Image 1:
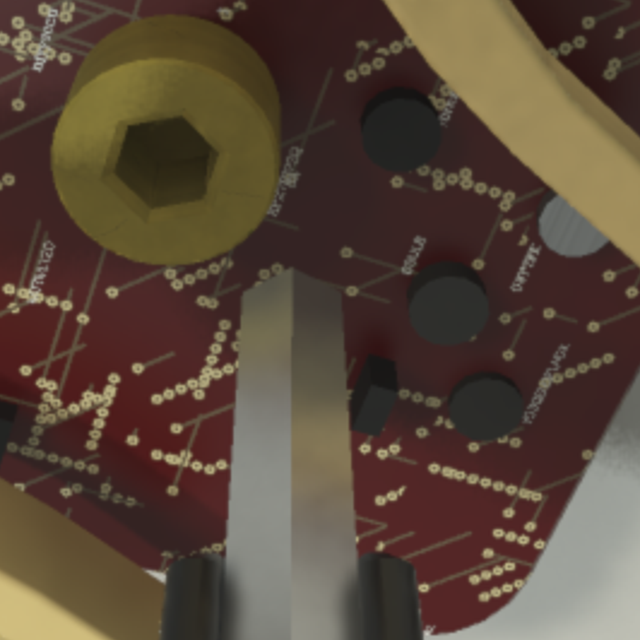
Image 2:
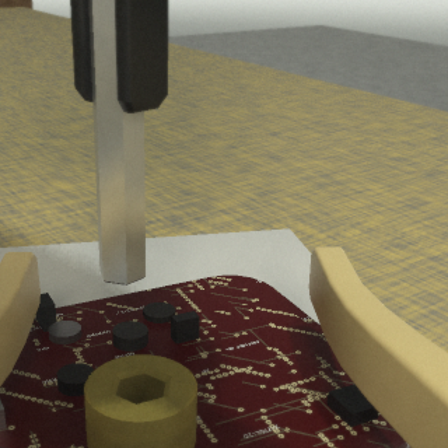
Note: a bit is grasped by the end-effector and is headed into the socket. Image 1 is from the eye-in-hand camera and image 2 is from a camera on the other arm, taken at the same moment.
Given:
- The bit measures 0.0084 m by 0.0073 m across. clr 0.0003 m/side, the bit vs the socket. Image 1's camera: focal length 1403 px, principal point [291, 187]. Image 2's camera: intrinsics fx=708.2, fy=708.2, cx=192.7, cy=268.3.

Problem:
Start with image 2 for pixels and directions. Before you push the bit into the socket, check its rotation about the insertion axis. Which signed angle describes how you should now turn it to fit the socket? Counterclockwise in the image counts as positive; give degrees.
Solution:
-19°
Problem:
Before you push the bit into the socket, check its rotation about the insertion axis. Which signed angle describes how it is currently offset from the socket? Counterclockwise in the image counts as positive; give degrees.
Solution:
+19°
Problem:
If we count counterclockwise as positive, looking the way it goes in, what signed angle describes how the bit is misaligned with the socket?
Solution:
19°
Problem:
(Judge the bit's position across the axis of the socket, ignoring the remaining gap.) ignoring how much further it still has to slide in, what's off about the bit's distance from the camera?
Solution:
it's too far
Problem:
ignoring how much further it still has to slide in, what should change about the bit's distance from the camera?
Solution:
make it closer
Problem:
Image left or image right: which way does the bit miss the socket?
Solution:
Image left
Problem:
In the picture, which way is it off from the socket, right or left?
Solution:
left
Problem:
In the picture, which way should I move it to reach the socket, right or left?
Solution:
right
